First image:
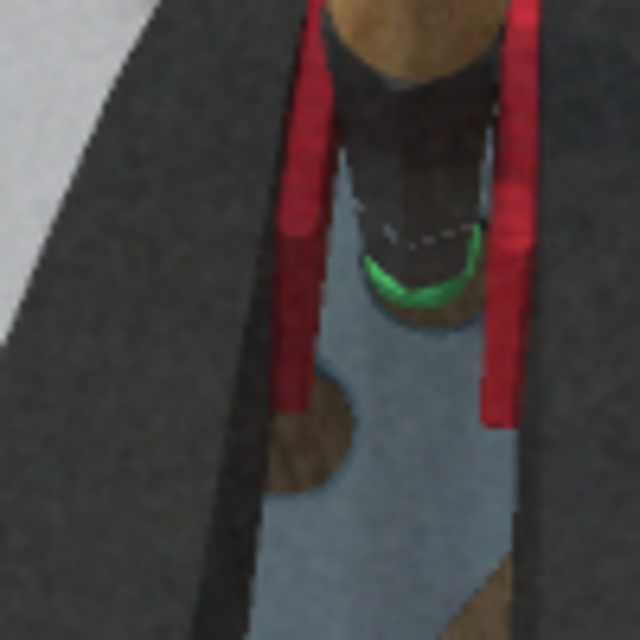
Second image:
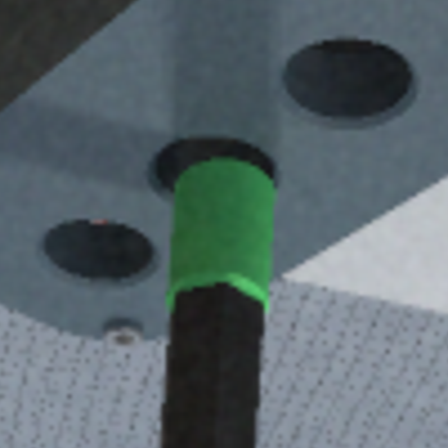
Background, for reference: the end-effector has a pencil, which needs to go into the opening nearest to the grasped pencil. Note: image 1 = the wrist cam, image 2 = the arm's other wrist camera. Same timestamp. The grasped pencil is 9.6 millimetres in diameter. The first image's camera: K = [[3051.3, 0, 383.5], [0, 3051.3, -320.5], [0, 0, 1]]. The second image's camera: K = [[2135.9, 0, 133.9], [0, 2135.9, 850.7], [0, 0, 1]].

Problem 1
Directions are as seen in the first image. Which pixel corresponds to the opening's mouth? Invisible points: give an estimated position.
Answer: (434, 259)
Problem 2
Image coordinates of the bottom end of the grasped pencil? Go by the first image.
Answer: (420, 252)
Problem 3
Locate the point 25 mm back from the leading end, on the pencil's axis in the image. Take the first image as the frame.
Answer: (420, 222)
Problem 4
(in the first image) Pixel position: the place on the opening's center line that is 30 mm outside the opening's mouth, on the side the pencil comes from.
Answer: (437, 194)
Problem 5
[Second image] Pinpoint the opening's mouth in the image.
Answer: (213, 176)
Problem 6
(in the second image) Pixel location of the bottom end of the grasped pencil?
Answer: (225, 183)
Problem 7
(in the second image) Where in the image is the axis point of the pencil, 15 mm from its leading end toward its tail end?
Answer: (216, 315)
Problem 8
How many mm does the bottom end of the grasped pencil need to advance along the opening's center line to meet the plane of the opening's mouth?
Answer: 0.4 mm
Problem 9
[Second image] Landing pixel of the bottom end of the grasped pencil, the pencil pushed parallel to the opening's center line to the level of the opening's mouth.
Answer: (225, 179)
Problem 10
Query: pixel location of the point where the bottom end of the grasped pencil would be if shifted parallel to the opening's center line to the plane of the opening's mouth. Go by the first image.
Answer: (420, 253)
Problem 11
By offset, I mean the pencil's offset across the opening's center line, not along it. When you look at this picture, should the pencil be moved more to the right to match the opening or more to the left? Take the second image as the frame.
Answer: left
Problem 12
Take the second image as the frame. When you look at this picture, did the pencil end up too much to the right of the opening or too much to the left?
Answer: right
